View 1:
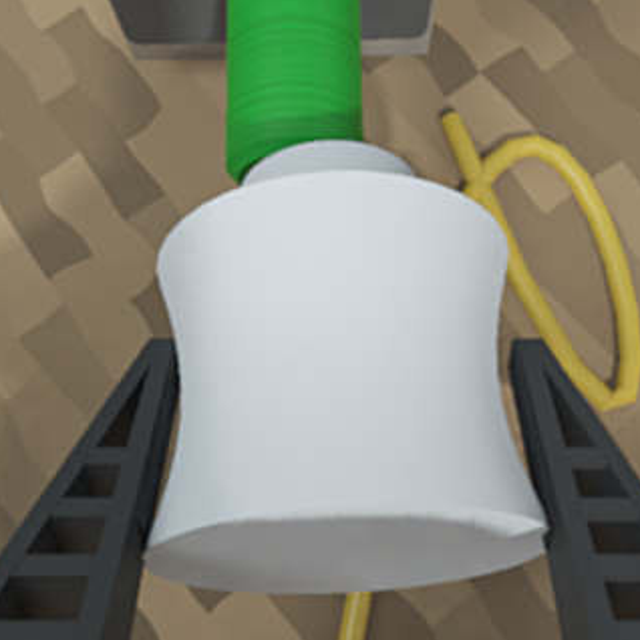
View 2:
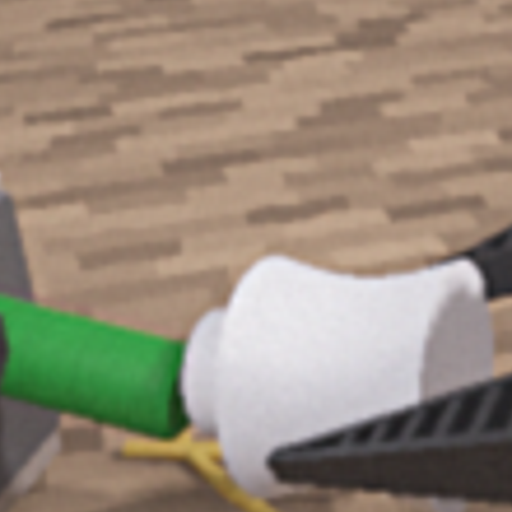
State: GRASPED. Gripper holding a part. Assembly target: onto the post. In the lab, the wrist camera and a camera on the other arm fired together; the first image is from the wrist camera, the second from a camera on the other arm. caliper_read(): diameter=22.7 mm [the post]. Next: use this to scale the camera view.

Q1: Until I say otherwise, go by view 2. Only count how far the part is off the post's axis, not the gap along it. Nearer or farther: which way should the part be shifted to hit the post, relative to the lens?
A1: Nearer
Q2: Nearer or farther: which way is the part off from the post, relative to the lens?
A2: Farther
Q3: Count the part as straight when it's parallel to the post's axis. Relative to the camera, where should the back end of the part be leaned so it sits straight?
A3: Away from the camera
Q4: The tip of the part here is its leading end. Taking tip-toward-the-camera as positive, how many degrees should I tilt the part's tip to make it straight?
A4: 7 degrees
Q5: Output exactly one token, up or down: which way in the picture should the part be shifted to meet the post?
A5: down
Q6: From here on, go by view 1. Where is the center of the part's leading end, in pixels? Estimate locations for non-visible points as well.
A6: (329, 196)
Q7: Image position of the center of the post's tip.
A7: (295, 179)
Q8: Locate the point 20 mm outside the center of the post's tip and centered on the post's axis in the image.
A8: (296, 297)
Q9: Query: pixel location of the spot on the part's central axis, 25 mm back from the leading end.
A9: (337, 339)
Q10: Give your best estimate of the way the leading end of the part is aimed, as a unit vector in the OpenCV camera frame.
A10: [-0.05, -0.89, 0.45]
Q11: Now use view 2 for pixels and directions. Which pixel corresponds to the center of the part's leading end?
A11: (215, 373)
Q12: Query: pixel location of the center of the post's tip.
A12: (187, 395)
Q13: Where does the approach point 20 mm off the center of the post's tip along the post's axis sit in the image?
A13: (269, 417)
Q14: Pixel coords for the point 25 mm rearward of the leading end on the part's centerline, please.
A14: (318, 380)
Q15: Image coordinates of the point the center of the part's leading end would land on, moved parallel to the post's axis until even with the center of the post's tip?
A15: (197, 368)
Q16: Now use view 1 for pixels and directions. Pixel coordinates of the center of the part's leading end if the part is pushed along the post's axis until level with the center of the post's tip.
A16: (329, 170)
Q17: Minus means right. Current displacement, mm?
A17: -5.4 mm
